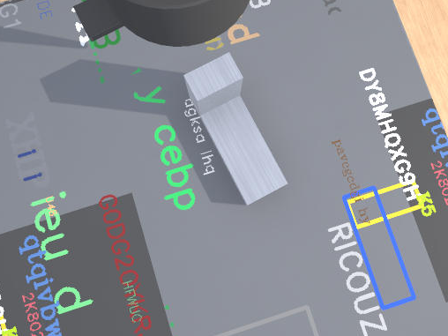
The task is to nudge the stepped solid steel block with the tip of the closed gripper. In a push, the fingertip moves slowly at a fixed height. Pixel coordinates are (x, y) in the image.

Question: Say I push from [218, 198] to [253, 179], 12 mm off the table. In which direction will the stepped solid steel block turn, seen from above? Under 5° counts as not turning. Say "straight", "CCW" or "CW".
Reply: CCW
